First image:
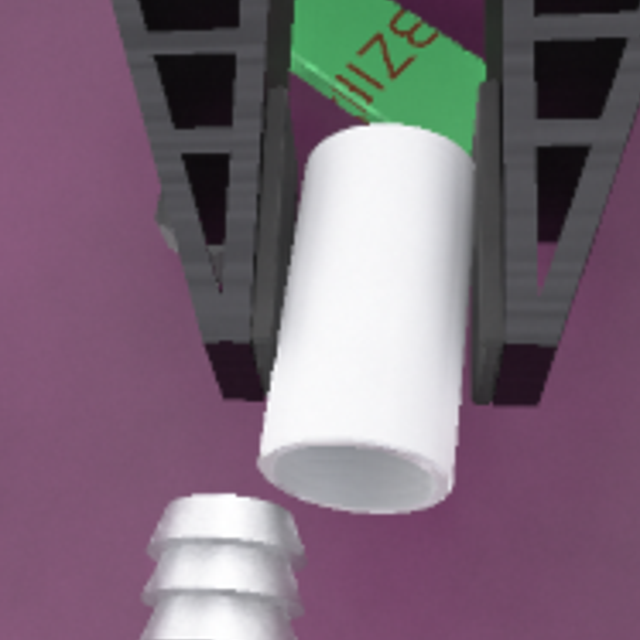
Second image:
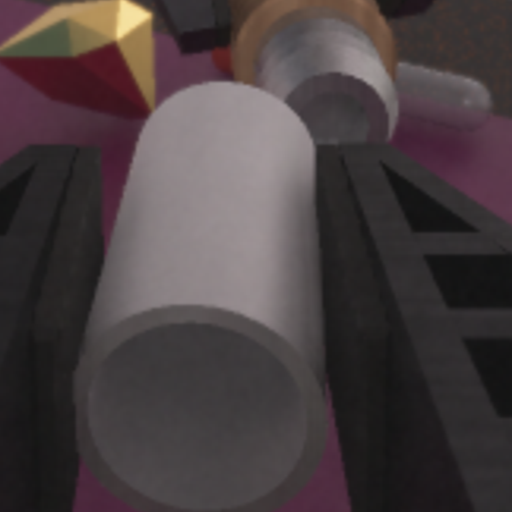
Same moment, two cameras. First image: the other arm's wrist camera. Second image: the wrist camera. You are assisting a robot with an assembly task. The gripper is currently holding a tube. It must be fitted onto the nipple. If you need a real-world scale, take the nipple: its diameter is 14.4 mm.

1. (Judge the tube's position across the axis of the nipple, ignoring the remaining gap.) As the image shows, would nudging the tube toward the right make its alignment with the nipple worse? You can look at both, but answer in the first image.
Yes

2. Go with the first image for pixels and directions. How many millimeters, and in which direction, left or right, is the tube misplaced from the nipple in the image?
10.9 mm, right

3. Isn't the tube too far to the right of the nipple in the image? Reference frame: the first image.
Yes

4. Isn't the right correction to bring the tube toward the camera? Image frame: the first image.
Yes

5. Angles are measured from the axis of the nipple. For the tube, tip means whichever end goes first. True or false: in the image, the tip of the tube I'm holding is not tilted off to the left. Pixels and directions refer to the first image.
False

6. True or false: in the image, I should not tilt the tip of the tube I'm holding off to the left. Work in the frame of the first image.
True

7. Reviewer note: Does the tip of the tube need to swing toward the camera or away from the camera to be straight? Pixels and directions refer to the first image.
The tip needs to swing 4° away from the camera.
